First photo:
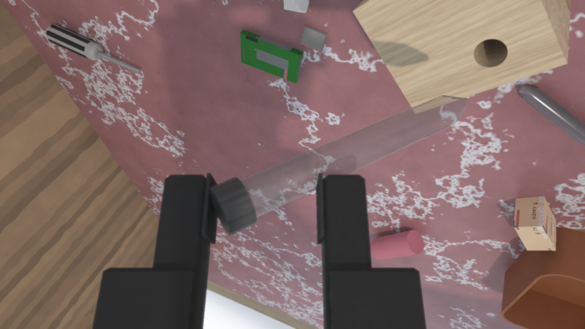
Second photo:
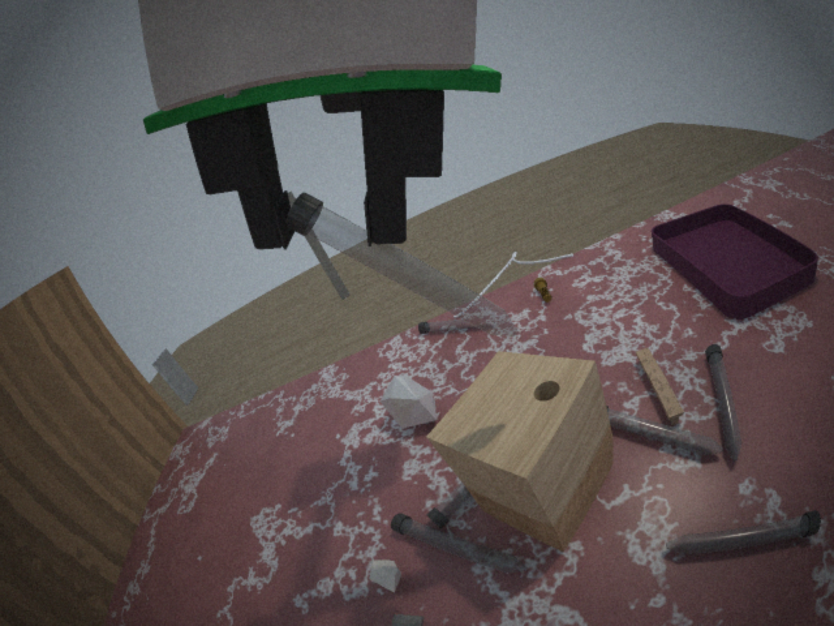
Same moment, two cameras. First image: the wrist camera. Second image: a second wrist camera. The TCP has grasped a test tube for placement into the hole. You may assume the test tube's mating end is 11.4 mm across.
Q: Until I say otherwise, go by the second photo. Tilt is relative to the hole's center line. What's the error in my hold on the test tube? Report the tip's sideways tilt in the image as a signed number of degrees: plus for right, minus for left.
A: 31°
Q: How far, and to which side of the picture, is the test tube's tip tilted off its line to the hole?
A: 31° to the right
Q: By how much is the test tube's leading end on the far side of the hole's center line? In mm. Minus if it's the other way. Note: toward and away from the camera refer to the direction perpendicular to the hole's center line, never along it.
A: -2
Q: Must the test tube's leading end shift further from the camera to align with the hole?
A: Yes
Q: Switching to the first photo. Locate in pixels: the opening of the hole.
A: x=490, y=53
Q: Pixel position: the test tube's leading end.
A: x=465, y=101
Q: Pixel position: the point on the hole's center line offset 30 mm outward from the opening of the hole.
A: x=478, y=90
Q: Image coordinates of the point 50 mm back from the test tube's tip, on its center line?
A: x=358, y=149
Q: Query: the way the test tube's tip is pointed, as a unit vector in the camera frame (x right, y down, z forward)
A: [0.86, -0.37, 0.36]
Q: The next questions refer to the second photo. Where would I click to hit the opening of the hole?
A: x=546, y=390
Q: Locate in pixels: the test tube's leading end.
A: x=515, y=333
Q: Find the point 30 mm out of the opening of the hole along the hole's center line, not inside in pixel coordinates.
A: x=526, y=342
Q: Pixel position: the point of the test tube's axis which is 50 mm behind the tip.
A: x=408, y=271
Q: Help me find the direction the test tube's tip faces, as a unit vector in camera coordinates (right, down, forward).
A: [0.86, 0.47, 0.20]
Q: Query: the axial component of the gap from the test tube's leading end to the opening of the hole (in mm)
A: 37 mm
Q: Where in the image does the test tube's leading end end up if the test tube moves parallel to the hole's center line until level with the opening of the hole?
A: x=542, y=395
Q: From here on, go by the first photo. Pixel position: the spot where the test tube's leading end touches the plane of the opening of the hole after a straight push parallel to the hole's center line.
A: x=482, y=55
